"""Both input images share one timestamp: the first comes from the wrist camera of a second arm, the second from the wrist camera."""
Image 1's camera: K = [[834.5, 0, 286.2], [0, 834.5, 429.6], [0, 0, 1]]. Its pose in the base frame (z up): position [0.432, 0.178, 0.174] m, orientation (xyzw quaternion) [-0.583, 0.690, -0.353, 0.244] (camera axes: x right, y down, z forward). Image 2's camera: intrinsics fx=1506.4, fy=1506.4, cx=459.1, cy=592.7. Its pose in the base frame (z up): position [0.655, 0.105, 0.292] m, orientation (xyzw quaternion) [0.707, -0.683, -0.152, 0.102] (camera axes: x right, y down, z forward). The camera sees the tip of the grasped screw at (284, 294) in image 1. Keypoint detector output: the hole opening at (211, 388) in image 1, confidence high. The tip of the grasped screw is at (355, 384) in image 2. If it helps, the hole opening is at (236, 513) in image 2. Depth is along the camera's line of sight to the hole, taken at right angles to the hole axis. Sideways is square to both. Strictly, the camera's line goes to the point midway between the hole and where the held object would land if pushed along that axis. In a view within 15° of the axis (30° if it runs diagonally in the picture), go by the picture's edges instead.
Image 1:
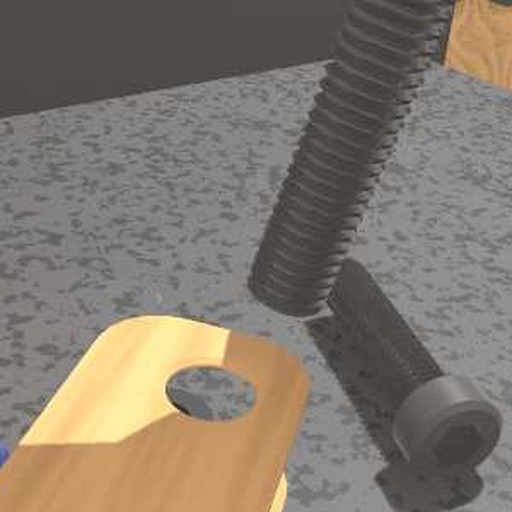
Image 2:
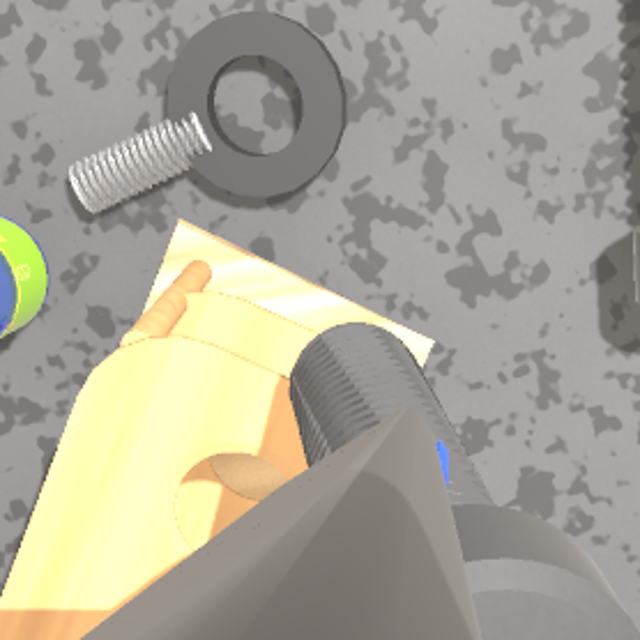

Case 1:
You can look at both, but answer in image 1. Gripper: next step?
Swing the grasped screw's tail end 10.6 deg left, pivoting on its tip. Move the grasped screw 13.3 mm left and 28.5 mm toward the camera. Then guide it straight in.
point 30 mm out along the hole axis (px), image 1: (226, 269)
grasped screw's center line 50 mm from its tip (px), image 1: (365, 94)
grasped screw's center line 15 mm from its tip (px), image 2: (367, 415)
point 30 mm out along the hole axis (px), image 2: (207, 584)
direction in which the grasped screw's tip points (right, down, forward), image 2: [-0.18, -0.42, 0.89]
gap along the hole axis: 9.6 mm
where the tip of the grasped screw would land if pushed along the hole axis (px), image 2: (359, 368)
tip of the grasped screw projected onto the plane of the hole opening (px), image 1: (278, 327)
